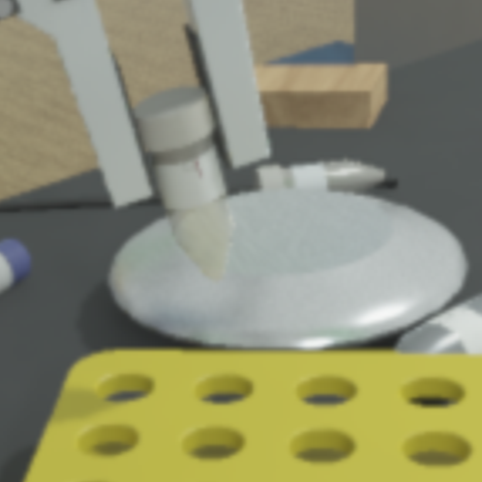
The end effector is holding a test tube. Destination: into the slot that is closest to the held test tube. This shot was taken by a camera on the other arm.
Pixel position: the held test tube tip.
[216, 277]

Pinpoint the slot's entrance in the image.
[222, 388]

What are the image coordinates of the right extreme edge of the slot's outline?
[253, 386]

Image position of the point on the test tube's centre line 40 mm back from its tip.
[177, 134]

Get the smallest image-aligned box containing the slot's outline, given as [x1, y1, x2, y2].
[193, 373, 253, 403]

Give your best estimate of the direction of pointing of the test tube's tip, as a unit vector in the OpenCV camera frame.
[0.31, 0.83, 0.47]

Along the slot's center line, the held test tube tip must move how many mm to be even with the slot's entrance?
30 mm

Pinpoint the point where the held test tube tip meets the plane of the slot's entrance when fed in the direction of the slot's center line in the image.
[222, 381]

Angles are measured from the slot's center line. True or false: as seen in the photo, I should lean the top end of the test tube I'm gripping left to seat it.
False

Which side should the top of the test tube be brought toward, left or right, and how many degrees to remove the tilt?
Right, 11°

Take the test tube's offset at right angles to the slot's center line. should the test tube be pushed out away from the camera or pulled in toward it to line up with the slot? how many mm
pulled in toward the camera, 3 mm

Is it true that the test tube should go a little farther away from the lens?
No

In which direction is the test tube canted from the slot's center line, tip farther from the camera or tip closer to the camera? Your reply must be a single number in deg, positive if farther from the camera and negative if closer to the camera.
3
